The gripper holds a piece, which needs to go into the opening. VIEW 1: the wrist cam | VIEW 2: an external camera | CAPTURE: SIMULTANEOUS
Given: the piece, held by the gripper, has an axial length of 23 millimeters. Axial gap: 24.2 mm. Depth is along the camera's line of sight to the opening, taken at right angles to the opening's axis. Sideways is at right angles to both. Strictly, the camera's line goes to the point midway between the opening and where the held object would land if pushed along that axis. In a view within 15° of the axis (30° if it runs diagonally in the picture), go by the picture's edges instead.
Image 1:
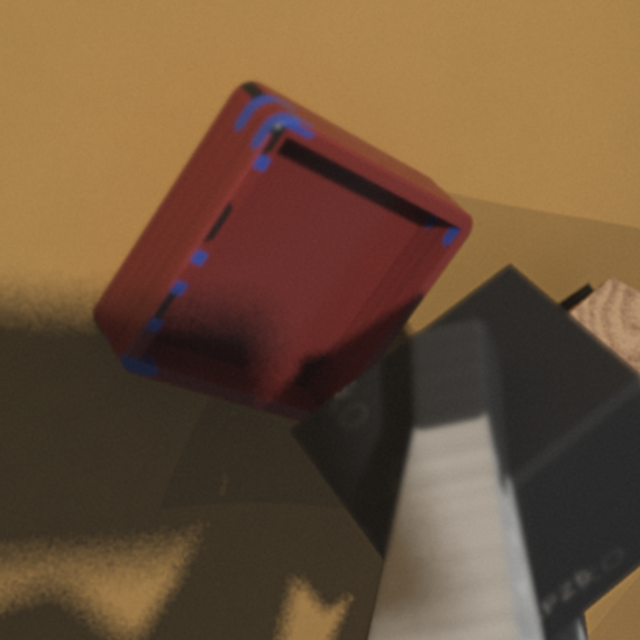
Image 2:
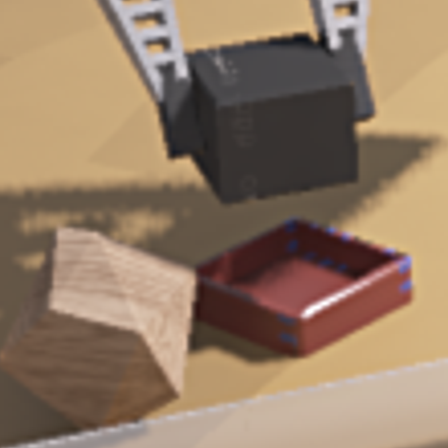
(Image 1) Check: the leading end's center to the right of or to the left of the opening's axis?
Right
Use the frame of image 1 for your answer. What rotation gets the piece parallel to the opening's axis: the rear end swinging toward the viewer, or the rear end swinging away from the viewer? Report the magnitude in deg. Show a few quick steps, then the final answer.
If it were straight, the piece would be seen about 53° from end-on
It's seen about 52° from end-on
Its rear end leans 53 - 52 = 1° toward the viewer, so its leading end points away from the viewer
Answer: Away, 1°
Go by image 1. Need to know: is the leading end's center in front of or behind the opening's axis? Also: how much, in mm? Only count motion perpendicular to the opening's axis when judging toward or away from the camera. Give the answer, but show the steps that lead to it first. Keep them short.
Image 1: leading end at (440, 418), opening at (309, 291)
Image 2: leading end at (269, 167), opening at (295, 264)
Let g be the gap along the axis, d the offset away from image 1's camera, and s the offset to the right in image 1
s ≈ 2.0 mm
In image 1 it looks 20.3 mm out along the axis: 0.7 g + 0.71 d - 0.01 s = 20.3
In image 2 it looks 20.3 mm out along the axis: 0.9 g - 0.17 d - 0.4 s = 20.3
Solving: g = 24.3 mm, d = 4.6 mm
Answer: Behind, 4.6 mm
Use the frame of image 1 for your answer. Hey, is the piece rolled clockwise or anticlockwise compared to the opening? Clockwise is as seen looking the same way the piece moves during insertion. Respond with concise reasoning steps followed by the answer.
Across its leading end, its midline runs from (343, 492) to (533, 346)
Matched to the opening, that would run from (374, 512) to (508, 320)
So it's rolled about 27° clockwise
Answer: Clockwise
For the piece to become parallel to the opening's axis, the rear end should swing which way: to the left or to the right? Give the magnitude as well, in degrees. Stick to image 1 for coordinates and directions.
Left, 2°
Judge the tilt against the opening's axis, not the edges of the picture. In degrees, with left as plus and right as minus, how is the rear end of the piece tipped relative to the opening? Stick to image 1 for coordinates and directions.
-2°
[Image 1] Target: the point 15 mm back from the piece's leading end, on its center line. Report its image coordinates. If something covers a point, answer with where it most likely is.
(516, 499)
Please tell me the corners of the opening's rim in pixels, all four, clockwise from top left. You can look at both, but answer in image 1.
(286, 136), (463, 229), (327, 417), (138, 360)
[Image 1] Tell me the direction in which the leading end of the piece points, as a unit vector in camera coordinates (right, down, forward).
[-0.55, -0.56, 0.62]
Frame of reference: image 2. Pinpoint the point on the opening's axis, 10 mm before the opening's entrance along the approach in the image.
(291, 221)
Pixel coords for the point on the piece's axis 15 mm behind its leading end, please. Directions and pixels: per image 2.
(265, 101)
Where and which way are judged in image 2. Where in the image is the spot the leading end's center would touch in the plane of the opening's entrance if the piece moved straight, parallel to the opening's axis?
(279, 273)
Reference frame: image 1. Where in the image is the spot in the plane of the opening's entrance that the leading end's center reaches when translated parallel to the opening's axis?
(339, 301)
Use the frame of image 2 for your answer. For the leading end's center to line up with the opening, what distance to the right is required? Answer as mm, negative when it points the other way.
3.6
